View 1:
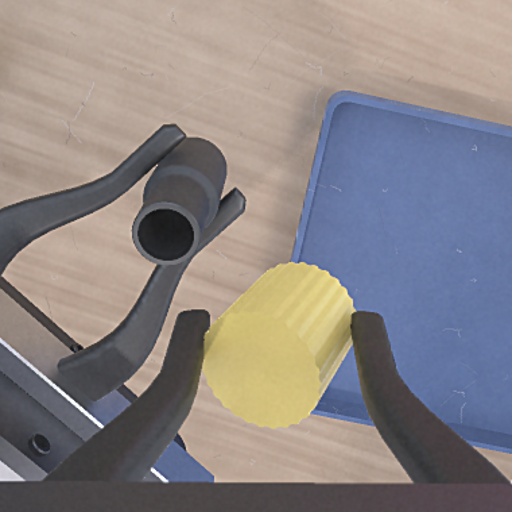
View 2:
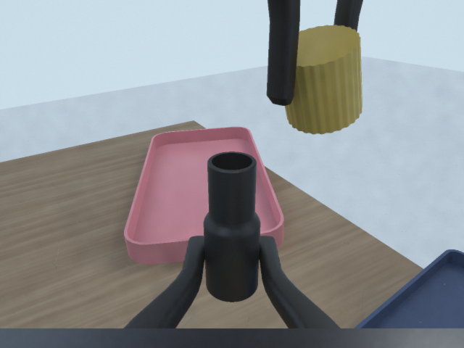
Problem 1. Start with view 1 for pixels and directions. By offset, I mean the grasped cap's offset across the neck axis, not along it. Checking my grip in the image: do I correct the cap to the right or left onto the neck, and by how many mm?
Left, 27.0 mm

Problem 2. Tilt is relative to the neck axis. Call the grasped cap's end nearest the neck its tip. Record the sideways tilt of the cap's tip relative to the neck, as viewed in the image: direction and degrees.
Right, 22°

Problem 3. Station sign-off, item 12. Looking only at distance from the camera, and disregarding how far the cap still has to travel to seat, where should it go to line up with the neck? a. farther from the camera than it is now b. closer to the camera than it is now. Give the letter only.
b

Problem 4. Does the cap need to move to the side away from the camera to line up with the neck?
No
